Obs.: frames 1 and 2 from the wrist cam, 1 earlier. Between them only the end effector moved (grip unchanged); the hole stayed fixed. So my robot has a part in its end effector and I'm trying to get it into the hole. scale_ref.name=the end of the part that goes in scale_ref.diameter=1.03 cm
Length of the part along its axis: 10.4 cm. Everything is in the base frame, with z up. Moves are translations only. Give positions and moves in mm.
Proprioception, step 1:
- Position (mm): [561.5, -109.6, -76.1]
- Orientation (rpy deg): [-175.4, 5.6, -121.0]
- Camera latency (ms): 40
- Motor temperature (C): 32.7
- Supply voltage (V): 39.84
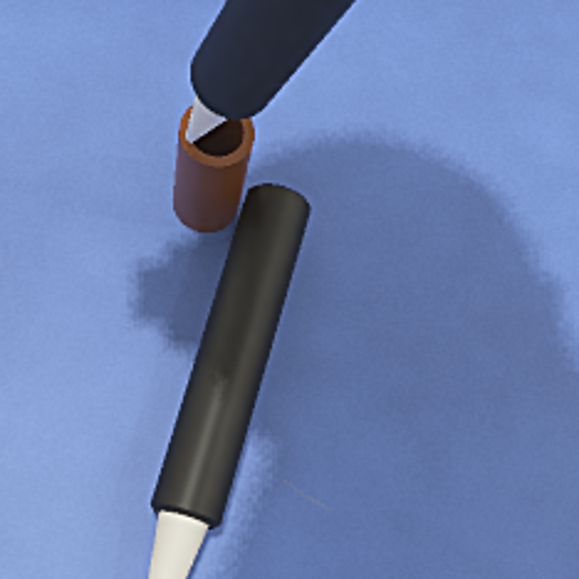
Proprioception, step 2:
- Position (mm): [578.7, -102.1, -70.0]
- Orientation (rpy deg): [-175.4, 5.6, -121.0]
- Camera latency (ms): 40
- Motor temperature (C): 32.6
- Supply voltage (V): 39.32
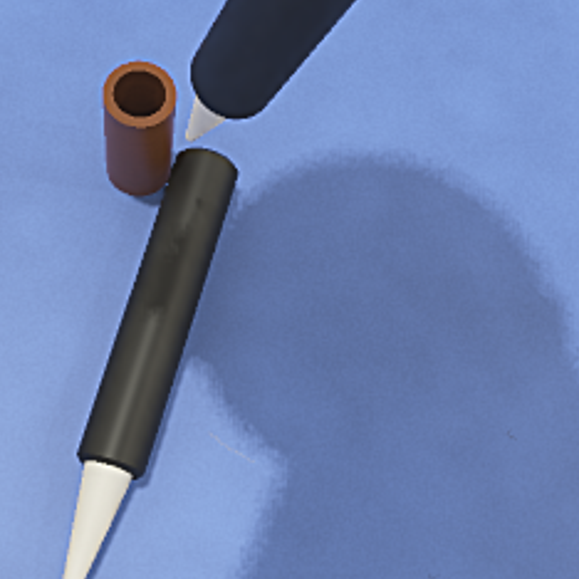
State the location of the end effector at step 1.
[561.5, -109.6, -76.1]
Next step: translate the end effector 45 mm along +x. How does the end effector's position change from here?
[45.0, 0.0, 0.0]
